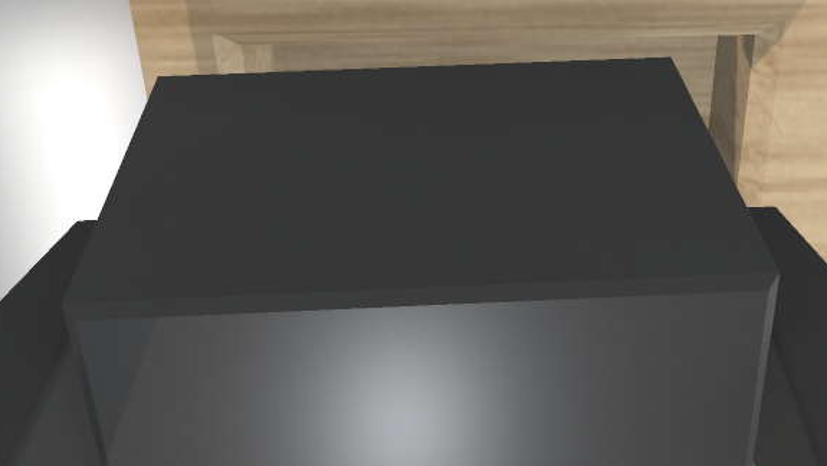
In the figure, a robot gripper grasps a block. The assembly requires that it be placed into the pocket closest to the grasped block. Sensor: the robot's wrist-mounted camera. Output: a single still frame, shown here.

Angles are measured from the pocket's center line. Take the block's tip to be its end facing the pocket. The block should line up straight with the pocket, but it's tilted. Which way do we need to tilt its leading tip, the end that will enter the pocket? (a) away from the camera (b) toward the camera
b
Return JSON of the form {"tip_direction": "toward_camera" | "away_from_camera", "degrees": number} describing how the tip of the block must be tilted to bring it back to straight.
{"tip_direction": "toward_camera", "degrees": 2}
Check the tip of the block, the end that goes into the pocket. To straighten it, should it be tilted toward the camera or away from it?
Toward the camera
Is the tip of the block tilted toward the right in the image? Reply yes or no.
no
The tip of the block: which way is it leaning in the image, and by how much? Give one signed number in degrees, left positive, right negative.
3°
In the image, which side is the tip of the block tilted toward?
Left
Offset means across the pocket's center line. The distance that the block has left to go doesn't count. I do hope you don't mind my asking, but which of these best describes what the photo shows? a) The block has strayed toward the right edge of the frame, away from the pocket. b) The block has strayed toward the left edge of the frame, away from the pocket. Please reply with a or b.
b
